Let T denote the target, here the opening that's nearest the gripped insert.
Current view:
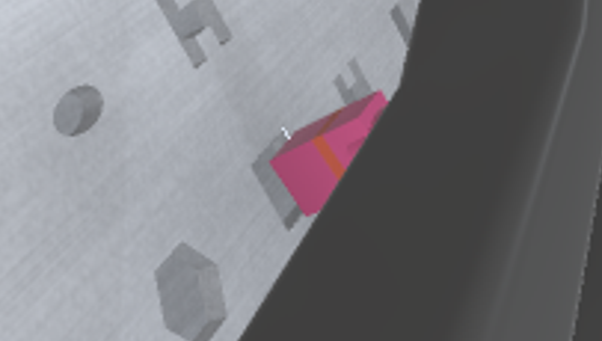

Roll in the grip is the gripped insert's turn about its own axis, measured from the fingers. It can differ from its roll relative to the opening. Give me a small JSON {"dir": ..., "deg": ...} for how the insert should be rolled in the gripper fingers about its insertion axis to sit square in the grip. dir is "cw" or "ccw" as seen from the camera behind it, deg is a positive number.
{"dir": "ccw", "deg": 25}
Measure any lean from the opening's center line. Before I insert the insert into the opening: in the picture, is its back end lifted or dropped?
Lifted
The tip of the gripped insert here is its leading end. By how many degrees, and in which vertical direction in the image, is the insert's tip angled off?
7° down
